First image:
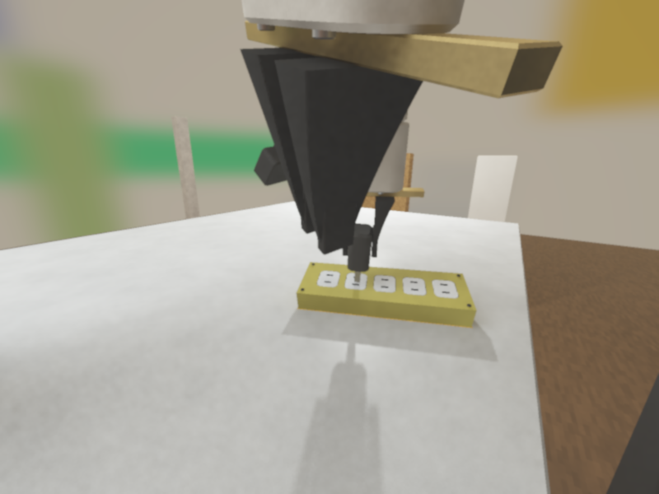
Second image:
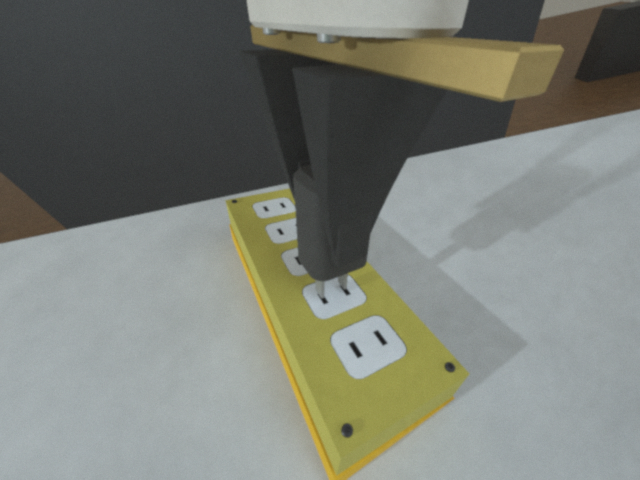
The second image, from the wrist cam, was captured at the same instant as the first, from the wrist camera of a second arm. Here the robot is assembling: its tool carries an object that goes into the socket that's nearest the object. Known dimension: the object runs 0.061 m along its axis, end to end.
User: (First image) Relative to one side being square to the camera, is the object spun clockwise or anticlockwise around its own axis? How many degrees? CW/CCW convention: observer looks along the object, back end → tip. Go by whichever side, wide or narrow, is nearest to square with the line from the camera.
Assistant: Can't tell exactly from this view: somewhere between 18° clockwise and 11° anticlockwise. I'd look again from closer, or from another side.
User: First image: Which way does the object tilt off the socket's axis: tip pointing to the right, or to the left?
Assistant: left
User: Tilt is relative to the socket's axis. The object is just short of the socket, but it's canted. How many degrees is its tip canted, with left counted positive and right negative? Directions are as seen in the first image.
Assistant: +2°
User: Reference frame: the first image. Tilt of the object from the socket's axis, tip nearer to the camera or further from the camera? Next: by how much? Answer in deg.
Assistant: 0°
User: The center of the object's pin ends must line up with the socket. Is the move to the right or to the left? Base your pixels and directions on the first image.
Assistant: left
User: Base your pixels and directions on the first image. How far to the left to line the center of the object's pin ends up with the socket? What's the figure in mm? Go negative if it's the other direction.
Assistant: 1
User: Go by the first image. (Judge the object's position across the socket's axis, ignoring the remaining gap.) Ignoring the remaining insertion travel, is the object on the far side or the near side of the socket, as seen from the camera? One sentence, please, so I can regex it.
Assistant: It is on the far side.
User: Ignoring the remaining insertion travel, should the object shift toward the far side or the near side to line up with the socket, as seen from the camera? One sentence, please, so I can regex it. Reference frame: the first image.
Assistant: It should shift toward the near side.
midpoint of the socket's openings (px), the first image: [356, 280]
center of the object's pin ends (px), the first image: [357, 278]
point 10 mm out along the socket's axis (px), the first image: [356, 273]
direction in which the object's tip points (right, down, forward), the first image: [0.00, 0.86, 0.51]
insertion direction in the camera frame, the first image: [0.04, 0.86, 0.51]
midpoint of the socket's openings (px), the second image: [334, 294]
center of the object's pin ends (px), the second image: [331, 289]
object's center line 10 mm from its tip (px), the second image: [331, 274]
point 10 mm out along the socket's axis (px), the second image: [335, 280]
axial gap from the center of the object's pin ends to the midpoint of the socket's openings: 3 mm
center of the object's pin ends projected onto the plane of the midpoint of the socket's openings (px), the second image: [331, 293]
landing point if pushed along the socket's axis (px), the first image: [357, 280]
